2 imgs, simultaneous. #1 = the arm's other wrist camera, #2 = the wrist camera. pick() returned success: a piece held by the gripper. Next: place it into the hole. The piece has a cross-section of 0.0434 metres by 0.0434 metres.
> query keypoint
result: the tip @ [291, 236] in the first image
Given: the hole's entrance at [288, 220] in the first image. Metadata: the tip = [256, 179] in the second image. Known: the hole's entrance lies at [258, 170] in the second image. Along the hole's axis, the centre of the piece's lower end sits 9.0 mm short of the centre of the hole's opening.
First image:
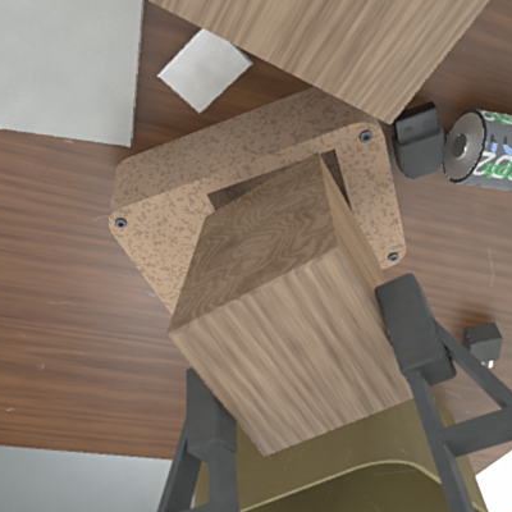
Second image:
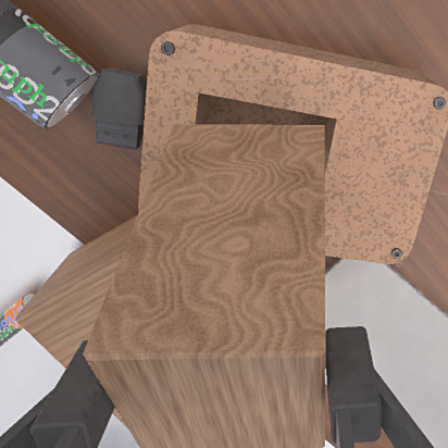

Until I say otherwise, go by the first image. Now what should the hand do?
Swing the piece's back end 4° to the right and 19° away from the viewer, pivoting on its tip. Roll it 12° clockwise, as seen from its back end. Then guide it straight in.
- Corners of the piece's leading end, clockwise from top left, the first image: [208, 217], [316, 154], [374, 256], [270, 307]
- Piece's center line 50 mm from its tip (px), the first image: [294, 311]
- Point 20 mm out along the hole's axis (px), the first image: [295, 258]
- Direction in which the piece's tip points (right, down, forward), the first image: [0.08, -0.49, 0.87]
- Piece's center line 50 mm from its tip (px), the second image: [236, 312]
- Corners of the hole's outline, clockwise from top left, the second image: [198, 92], [336, 118], [311, 237], [184, 218]
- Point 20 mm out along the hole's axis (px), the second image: [254, 193]
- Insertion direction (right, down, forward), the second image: [-0.09, -0.37, 0.92]
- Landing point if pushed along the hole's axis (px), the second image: [258, 169]
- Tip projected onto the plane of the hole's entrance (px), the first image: [288, 220]
